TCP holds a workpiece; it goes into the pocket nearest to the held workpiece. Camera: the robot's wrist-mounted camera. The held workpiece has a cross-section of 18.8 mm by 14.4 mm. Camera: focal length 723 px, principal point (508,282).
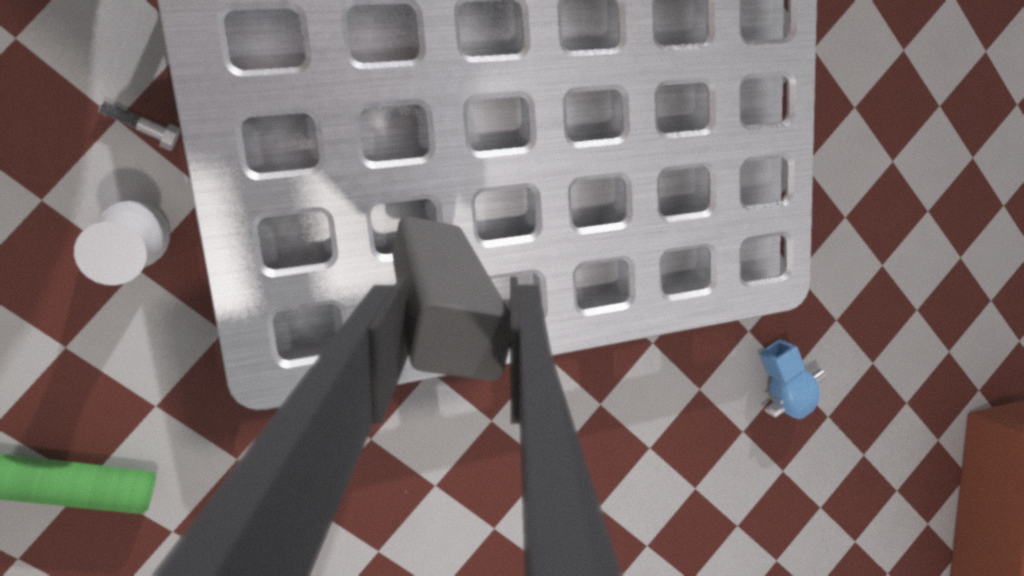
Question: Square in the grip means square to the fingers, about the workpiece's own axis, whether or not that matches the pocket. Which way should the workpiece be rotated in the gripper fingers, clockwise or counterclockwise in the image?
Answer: Counterclockwise
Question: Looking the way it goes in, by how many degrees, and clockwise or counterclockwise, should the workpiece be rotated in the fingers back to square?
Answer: It should be rotated 13° counterclockwise back to square.
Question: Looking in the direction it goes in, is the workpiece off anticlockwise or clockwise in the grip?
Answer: clockwise
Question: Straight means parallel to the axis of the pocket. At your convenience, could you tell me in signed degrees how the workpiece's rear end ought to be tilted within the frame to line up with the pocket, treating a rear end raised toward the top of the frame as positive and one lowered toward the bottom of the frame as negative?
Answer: +5°
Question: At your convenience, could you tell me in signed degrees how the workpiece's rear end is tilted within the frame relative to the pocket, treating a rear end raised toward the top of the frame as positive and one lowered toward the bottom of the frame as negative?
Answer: -5°
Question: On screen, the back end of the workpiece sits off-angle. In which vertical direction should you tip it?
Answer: Up
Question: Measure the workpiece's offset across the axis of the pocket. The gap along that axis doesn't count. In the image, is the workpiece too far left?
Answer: No
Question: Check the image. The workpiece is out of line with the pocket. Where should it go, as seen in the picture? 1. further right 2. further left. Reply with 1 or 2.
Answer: 2
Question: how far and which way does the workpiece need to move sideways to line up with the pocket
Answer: 3.1 mm left
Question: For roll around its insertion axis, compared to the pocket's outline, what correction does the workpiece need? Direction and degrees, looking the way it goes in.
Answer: Counterclockwise 17°
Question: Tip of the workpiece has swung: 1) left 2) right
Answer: 2
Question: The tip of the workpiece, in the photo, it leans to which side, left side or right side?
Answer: right
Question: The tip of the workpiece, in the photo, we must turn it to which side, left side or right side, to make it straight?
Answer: left
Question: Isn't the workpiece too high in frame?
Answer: No
